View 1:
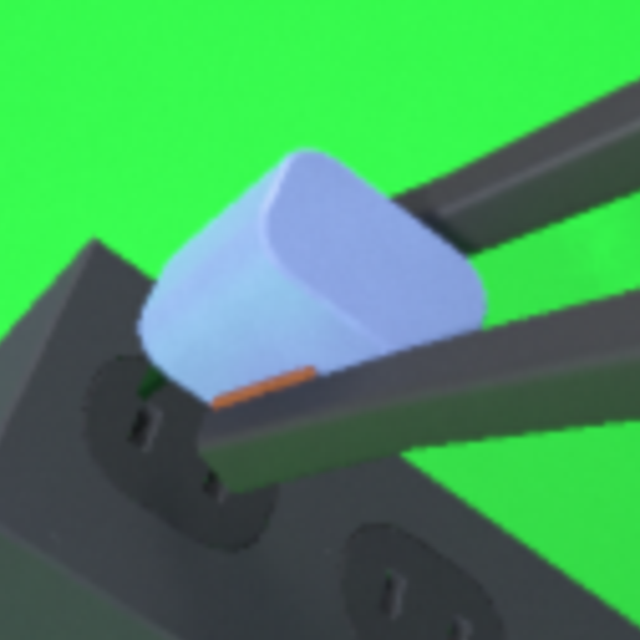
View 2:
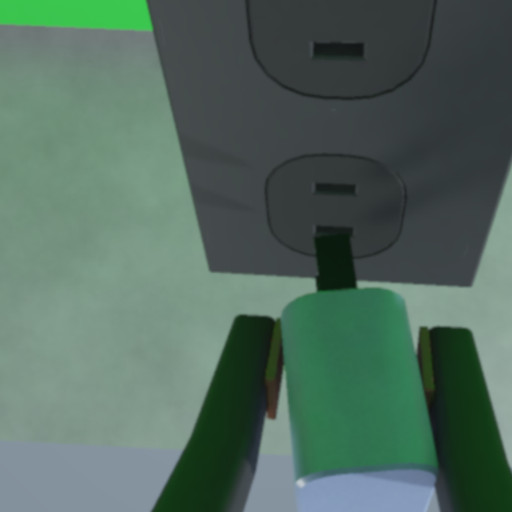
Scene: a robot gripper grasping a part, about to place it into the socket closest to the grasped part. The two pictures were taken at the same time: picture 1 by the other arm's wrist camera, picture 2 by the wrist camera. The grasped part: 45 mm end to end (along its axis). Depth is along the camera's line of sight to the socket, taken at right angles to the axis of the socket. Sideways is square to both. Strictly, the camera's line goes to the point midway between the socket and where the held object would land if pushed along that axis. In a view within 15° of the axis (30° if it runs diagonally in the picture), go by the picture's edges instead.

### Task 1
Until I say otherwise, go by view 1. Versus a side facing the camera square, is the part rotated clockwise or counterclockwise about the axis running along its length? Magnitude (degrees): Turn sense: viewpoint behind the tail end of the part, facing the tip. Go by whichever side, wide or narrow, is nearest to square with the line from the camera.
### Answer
counterclockwise, 23 degrees

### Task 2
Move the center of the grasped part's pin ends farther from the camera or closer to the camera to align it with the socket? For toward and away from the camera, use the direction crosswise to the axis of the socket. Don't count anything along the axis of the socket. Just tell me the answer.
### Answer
farther

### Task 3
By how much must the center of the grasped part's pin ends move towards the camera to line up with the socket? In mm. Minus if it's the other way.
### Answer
-1.3

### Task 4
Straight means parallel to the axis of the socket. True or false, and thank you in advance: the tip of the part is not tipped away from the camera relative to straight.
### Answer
False

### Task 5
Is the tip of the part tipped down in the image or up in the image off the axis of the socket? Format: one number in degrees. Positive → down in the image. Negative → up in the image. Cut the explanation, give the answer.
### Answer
-4

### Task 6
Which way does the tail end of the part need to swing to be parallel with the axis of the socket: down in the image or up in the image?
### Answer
up
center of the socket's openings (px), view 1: (182, 451)
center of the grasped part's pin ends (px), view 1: (185, 407)
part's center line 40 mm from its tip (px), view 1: (356, 280)
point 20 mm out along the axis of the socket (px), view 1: (265, 377)
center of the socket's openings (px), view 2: (334, 211)
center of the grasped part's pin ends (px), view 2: (331, 256)
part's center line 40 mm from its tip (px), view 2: (360, 473)
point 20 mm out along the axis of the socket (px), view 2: (328, 305)
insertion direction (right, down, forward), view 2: [0.10, -0.81, 0.57]
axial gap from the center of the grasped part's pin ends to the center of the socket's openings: 7.1 mm
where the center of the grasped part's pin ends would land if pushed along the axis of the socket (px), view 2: (333, 225)
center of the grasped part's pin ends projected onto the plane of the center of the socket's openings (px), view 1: (157, 433)
